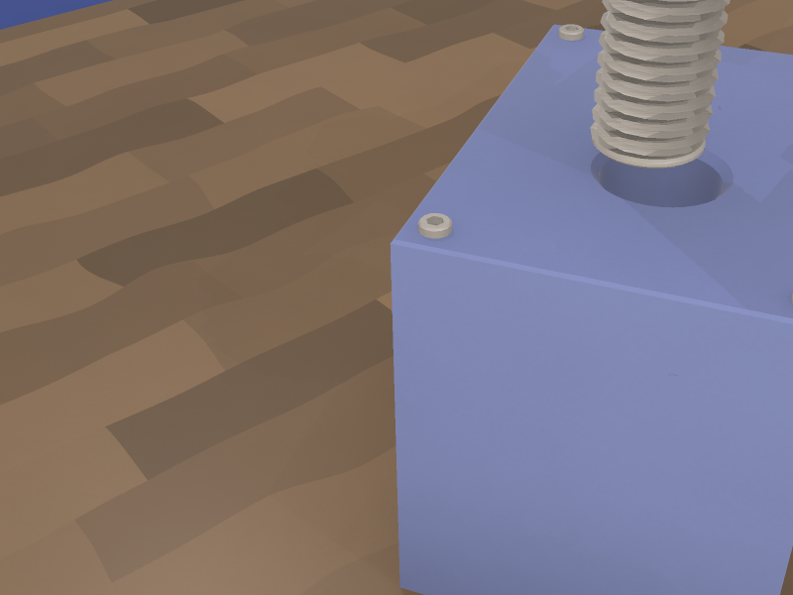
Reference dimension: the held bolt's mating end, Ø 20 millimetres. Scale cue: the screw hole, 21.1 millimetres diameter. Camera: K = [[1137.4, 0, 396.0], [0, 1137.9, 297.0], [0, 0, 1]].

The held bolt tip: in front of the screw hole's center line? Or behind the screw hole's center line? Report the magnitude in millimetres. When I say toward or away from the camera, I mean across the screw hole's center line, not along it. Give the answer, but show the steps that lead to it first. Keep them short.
Tip at (647, 142), screw hole at (661, 171)
Gap along the axis ≈ 4.0 mm
Pushed straight in, it lands at (645, 163)
Its miss has a component of 6.4 px away from the viewer
Scale that way ≈ 2.78 px/mm
Offset = 6.4 / 2.78 = 2.3 mm
Final answer: behind, 2.3 mm
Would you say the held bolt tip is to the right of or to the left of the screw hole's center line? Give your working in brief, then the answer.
Tip at (647, 142), screw hole at (661, 171)
Gap along the axis ≈ 4.0 mm
Pushed straight in, it lands at (645, 163)
Its miss has a component of 17.0 px to the left
Scale that way ≈ 5.92 px/mm
Offset = 17.0 / 5.92 = 2.9 mm
Final answer: left
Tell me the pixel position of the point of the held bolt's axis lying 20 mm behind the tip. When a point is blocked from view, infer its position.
(661, 32)
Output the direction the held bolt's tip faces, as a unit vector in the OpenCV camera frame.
[0.01, 0.82, 0.58]
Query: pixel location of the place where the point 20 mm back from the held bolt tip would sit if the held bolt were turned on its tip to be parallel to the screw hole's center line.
(660, 32)
